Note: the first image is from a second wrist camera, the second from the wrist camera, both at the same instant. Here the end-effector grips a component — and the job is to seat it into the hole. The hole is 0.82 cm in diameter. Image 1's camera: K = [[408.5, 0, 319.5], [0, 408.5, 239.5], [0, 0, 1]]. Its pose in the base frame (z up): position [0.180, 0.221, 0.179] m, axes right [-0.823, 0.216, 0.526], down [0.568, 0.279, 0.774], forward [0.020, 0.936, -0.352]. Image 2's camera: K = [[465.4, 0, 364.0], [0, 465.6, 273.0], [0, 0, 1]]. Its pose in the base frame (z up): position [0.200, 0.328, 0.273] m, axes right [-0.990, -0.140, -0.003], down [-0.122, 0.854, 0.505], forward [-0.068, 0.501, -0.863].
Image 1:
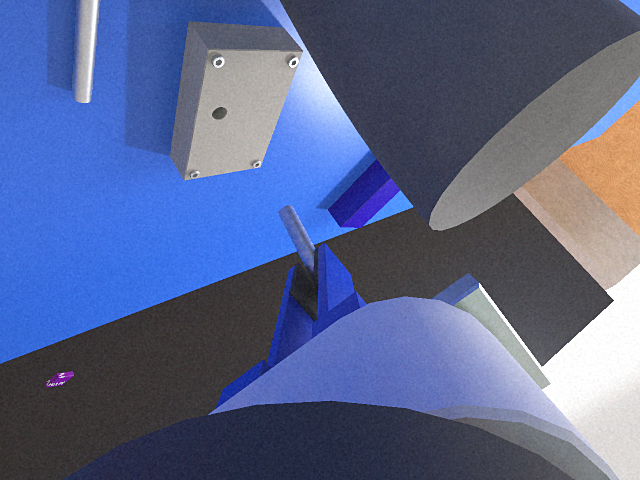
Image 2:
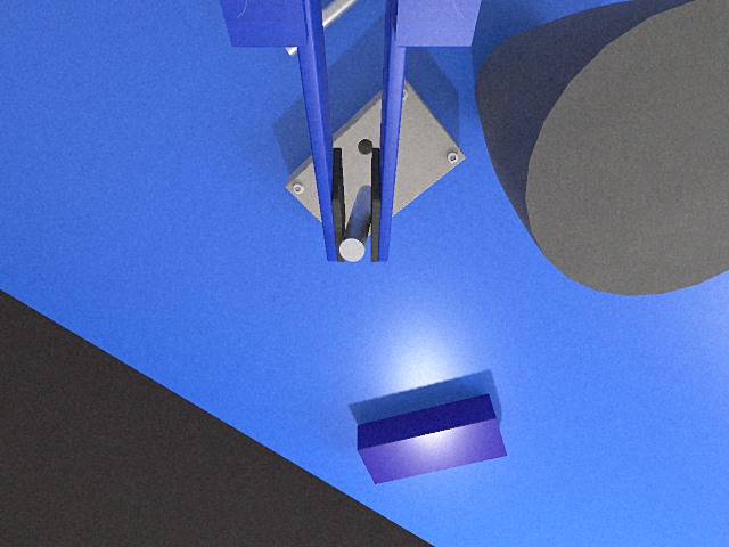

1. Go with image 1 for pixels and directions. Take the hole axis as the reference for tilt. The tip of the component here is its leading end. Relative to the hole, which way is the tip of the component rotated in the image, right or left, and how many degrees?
Right, 5.3 degrees
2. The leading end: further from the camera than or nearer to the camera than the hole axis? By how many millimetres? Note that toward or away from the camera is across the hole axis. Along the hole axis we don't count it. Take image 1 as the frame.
0.7 mm further
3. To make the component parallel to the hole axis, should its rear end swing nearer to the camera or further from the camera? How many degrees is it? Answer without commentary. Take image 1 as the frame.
1.3° further
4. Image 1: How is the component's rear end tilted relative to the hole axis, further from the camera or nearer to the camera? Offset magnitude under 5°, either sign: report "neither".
neither
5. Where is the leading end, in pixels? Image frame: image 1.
(285, 210)
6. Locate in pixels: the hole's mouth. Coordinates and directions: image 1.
(219, 113)
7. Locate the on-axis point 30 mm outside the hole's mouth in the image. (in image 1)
(245, 152)
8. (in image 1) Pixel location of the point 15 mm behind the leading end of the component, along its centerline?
(298, 235)
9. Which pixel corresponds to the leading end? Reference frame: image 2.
(366, 194)
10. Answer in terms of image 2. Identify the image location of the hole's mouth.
(365, 146)
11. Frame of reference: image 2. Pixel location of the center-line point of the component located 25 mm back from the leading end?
(361, 216)
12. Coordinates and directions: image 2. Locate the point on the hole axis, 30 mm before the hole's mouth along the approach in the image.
(365, 163)
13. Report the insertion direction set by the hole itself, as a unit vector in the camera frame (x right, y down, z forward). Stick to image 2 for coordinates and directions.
[0.00, -0.51, 0.86]
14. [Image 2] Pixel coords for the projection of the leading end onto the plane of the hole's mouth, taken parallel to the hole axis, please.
(366, 148)
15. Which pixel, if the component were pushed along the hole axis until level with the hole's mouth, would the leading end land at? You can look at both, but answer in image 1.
(221, 113)
